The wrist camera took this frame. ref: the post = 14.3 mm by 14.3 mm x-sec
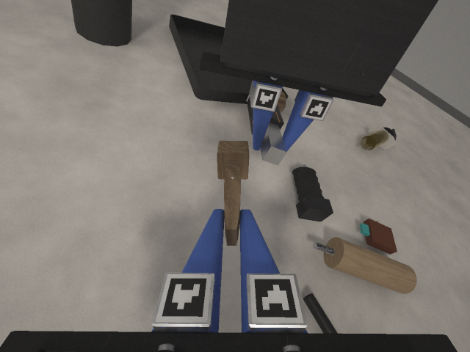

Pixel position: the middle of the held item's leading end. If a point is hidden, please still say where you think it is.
[233, 153]

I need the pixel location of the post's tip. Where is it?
[274, 156]

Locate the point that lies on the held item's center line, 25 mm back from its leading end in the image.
[232, 172]

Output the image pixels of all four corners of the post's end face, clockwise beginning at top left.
[271, 146], [287, 152], [277, 165], [262, 160]

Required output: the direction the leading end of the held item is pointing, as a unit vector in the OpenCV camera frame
[0.00, -0.58, 0.82]

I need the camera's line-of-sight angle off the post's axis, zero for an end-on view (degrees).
36.9 deg

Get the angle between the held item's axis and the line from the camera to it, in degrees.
29.7 deg

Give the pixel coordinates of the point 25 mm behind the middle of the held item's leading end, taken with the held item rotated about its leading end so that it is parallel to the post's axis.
[233, 174]

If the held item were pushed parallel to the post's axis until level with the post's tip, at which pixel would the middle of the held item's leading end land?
[233, 151]

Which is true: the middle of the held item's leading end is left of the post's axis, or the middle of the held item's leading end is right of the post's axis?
left

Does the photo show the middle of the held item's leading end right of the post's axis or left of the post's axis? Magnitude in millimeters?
left, 31 mm

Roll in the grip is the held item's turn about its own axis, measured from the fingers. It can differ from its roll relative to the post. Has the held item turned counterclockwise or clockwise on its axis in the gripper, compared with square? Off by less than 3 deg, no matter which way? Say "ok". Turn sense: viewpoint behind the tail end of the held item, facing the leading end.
ok

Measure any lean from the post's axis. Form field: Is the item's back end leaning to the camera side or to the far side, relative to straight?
The back end leans 5.2° to the camera side.

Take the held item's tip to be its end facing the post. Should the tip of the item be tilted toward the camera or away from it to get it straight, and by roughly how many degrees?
Toward the camera, 5.2°

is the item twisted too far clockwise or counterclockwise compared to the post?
counterclockwise

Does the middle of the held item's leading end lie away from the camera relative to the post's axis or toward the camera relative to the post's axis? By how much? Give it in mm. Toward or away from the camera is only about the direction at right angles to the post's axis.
toward, 10 mm

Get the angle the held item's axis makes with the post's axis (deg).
5.2 deg
